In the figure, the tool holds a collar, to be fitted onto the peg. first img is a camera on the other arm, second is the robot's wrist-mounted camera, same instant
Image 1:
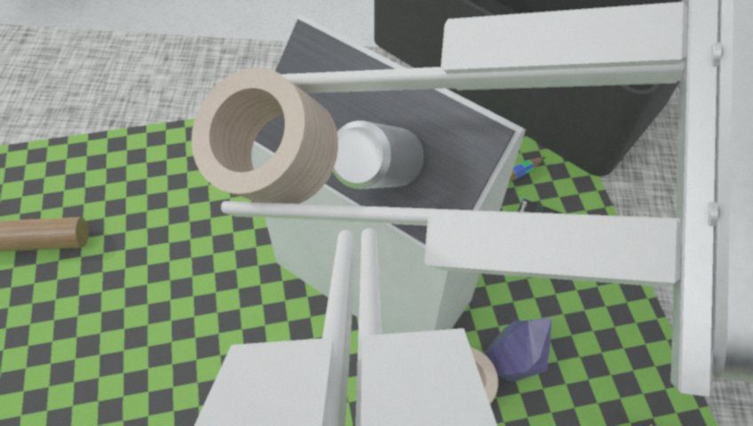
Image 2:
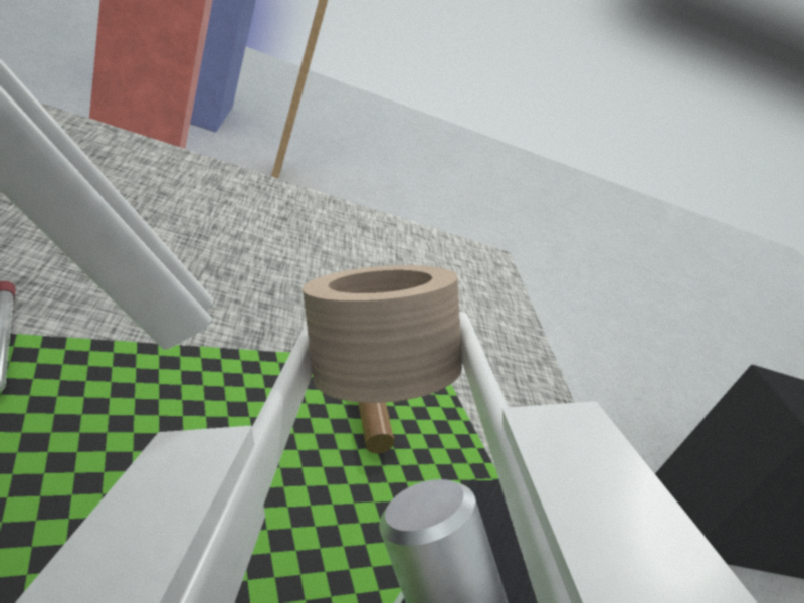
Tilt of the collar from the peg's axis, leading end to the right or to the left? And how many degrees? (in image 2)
left, 12.9 degrees
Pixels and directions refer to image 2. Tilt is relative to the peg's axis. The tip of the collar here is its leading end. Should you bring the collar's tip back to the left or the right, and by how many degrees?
The right, 12.9°
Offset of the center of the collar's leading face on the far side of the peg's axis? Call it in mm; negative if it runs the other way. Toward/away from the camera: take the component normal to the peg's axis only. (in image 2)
9.7
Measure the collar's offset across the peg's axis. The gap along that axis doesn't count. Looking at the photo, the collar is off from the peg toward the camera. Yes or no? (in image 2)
No
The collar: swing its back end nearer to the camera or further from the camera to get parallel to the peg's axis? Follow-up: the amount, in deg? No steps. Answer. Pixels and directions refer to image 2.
further, 3.0 degrees
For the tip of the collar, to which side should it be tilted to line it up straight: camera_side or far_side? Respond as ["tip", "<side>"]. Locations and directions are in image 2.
["tip", "camera_side"]
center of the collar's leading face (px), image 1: (285, 150)
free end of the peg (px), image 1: (356, 154)
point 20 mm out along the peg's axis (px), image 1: (329, 153)
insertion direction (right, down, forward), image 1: [0.38, -0.06, 0.92]
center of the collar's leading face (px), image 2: (387, 372)
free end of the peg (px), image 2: (424, 503)
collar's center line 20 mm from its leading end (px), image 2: (380, 286)
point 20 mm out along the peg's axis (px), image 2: (397, 424)
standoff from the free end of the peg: 28.4 mm
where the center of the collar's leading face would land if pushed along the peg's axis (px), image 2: (424, 480)
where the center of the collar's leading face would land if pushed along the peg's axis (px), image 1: (329, 153)
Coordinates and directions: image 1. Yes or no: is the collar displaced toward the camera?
No
